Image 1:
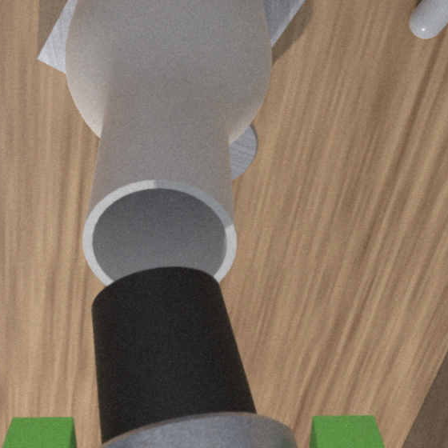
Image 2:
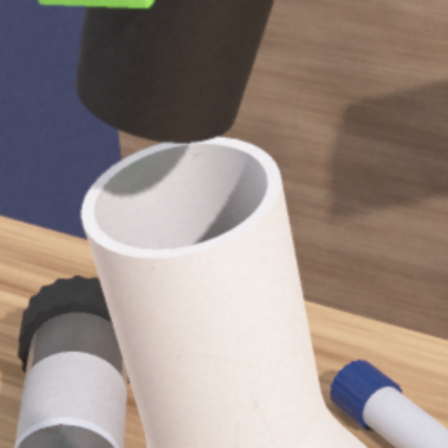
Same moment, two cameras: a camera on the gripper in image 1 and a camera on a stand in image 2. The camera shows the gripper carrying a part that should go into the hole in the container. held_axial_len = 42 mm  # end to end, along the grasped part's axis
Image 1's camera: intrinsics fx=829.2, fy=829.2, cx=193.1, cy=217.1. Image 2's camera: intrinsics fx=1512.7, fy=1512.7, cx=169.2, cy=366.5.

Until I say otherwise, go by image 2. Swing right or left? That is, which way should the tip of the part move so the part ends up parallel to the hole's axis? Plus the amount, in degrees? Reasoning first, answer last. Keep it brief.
Tip at (156, 97)
10 mm back along its center line: (171, 30)
If it were straight, that would be at (140, 31)
The difference has a component of 30.5 px right
At about 7.83 px/mm, that's 30.5 / 7.83 = 3.9 mm
Its rear end leans asin(3.9 / 10) = 23° that way, so its tip points left
So: 23 degrees right
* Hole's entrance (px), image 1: (159, 245)
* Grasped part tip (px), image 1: (156, 301)
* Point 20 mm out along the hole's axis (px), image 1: (156, 318)
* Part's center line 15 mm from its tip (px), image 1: (171, 384)
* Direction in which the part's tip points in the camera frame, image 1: [-0.18, -0.81, 0.56]
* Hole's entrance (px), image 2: (180, 194)
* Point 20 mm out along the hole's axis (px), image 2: (150, 70)
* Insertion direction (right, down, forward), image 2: [0.20, 0.74, 0.65]
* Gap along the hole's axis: 15.8 mm
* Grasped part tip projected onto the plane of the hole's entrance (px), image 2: (179, 194)
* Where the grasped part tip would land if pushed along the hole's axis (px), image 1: (159, 244)
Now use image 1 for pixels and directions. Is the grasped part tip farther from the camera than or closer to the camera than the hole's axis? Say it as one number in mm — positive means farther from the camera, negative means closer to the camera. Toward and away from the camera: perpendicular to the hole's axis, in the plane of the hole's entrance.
0.0
